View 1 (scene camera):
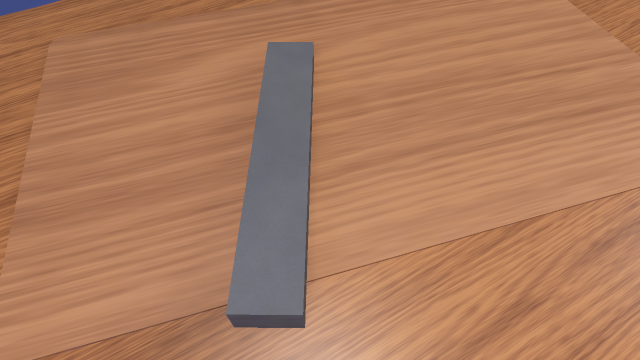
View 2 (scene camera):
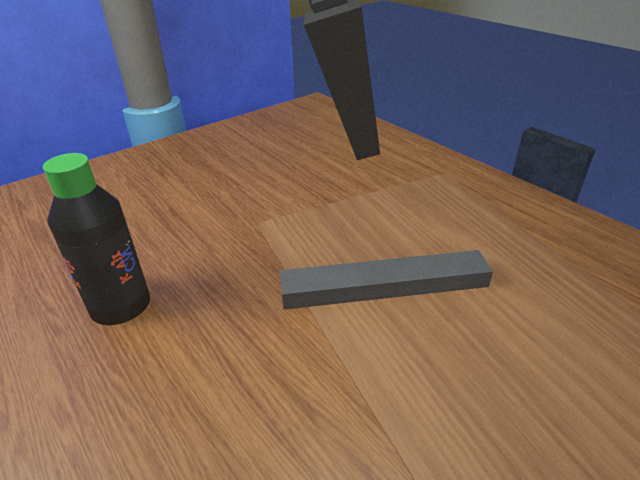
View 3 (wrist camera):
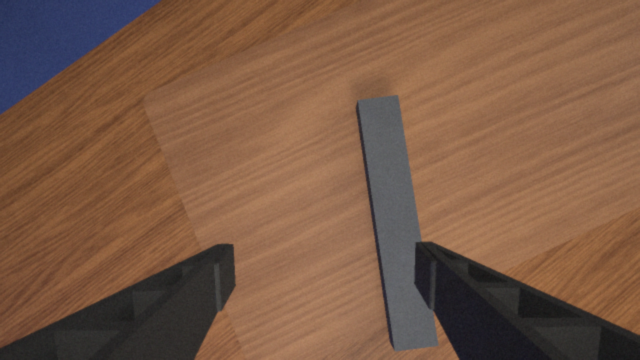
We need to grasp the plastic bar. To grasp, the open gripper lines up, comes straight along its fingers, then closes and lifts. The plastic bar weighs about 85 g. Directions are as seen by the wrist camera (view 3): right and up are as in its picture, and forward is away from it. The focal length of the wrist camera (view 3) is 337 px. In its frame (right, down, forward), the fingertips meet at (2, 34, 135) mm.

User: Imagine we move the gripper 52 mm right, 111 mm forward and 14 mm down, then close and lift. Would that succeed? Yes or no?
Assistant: Yes

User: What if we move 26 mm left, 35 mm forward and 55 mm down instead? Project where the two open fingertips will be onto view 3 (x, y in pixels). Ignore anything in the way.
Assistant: (200, 355) and (342, 354)

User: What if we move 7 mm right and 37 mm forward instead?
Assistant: (267, 246) and (407, 244)

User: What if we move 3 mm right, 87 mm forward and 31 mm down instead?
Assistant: (272, 278) and (381, 277)

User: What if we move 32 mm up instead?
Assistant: (235, 186) and (414, 184)

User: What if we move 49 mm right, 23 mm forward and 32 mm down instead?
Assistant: (350, 321) and (505, 320)

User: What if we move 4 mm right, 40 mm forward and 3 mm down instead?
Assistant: (262, 251) and (400, 249)

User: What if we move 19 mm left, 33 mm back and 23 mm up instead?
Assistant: (145, 217) and (382, 214)
